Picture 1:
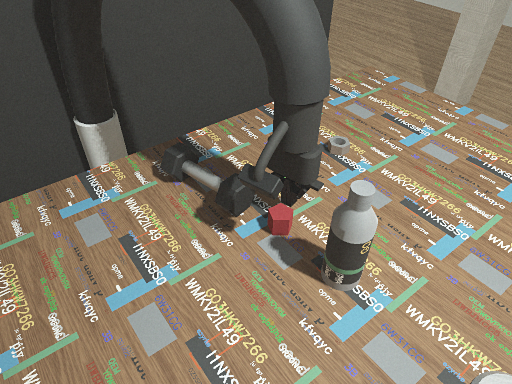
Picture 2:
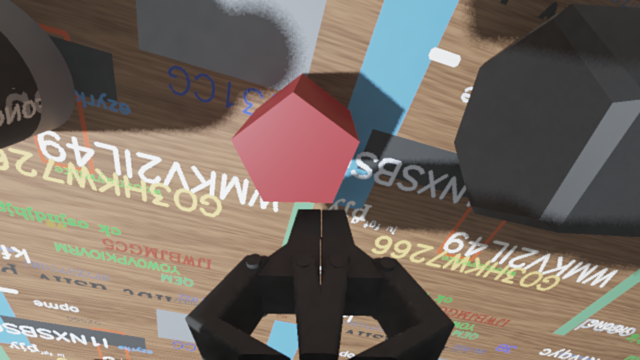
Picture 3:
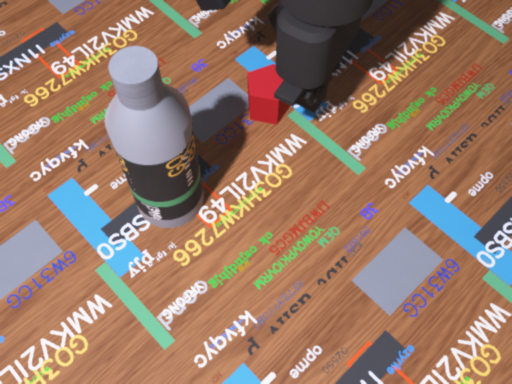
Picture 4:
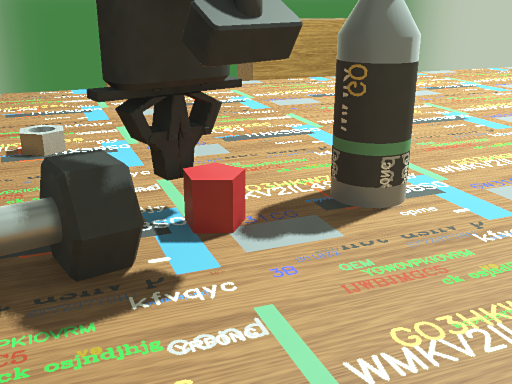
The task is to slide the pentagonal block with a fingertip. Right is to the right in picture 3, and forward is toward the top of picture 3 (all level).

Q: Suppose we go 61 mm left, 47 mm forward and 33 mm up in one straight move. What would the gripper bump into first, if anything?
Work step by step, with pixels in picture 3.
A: Path of the gripper's tip: (310, 100) to (239, 31)
Height above the table: 25 mm to 58 mm
After 12 mm, a finger hits the pentagonal block at (290, 86).
Answer: The pentagonal block
